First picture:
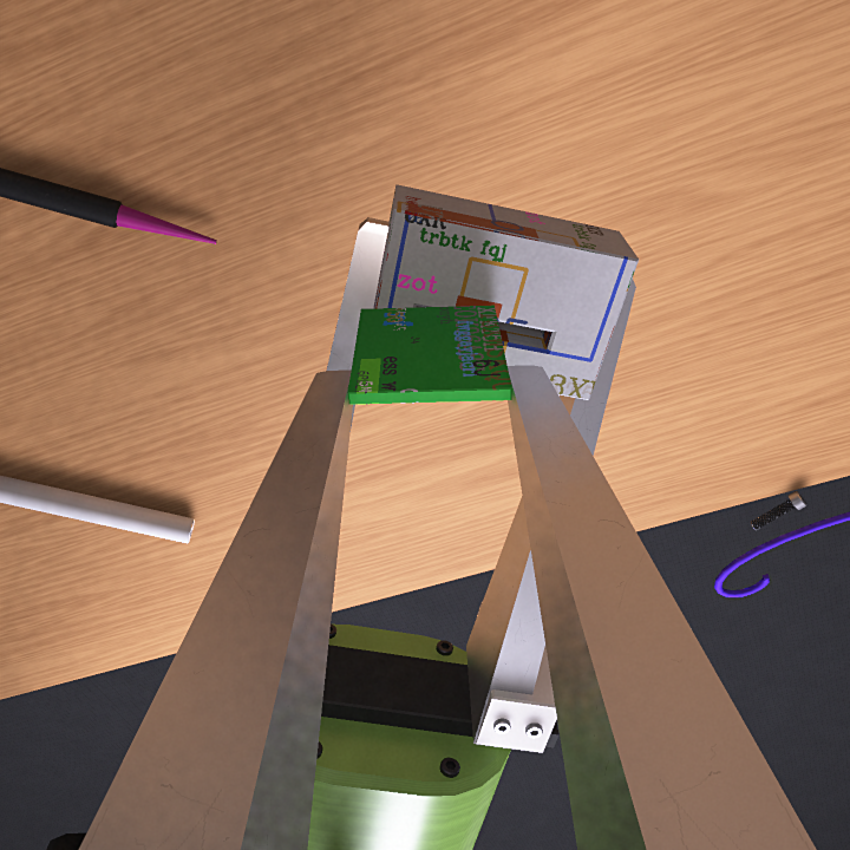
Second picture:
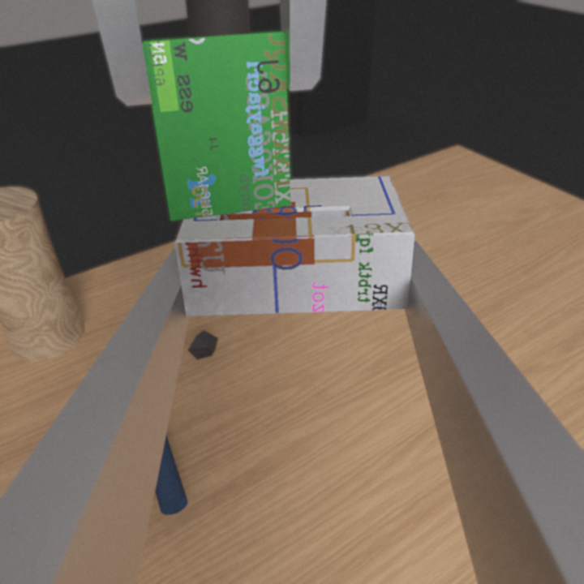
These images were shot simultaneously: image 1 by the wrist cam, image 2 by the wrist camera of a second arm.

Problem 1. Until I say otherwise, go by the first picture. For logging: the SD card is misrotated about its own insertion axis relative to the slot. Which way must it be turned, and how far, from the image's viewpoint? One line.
clockwise 13 degrees
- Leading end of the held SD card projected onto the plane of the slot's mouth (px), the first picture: (427,311)
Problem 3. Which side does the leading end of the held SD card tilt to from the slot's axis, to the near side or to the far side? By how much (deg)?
0°
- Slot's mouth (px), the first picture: (482,329)
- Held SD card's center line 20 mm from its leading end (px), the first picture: (429,360)
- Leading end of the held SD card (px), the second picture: (231,211)
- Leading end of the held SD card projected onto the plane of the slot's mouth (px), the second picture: (231,212)
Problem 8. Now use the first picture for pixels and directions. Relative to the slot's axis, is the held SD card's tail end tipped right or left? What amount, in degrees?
0°
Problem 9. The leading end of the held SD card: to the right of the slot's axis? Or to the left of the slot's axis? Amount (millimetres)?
Left, 10 mm
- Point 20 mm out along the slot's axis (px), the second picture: (280,110)
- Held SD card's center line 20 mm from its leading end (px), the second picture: (221,109)
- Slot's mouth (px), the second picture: (284,213)
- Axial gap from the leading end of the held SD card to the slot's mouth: 0 mm
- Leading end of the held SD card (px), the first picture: (427,312)
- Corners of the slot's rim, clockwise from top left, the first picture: (416,306), (552,333), (547,350), (412,325)
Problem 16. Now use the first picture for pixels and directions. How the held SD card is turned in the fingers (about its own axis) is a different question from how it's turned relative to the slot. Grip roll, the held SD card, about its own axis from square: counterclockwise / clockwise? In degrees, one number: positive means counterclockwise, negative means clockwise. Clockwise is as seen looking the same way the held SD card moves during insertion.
0
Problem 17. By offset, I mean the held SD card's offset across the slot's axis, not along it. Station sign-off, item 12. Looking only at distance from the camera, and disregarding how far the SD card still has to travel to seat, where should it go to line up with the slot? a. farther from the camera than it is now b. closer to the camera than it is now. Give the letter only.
a
